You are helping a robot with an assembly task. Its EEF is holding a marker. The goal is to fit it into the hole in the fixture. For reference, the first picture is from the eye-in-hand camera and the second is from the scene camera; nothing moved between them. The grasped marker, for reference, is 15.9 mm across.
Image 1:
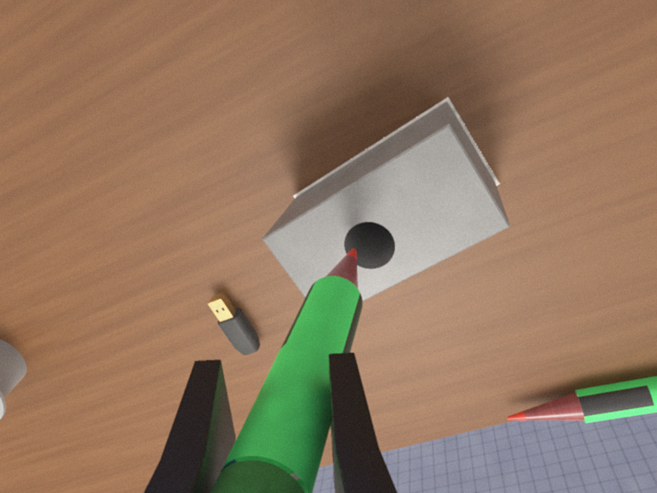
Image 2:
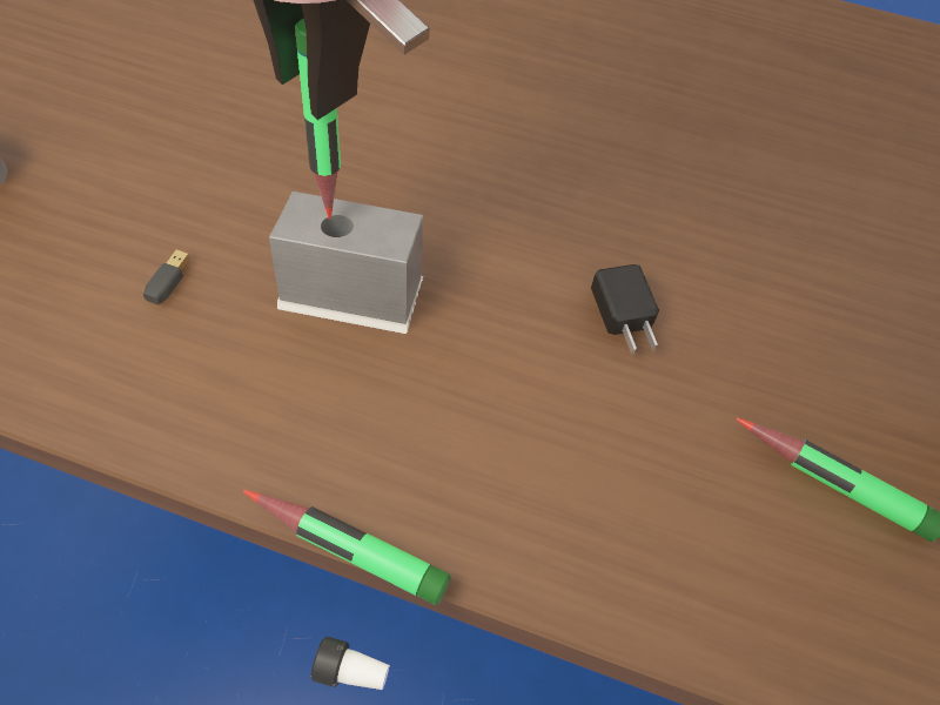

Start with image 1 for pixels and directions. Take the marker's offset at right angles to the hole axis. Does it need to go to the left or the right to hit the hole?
right
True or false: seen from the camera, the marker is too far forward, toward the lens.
False
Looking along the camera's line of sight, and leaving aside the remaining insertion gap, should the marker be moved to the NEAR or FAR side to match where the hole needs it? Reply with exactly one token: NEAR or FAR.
NEAR
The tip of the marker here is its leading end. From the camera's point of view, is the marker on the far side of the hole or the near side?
The far side
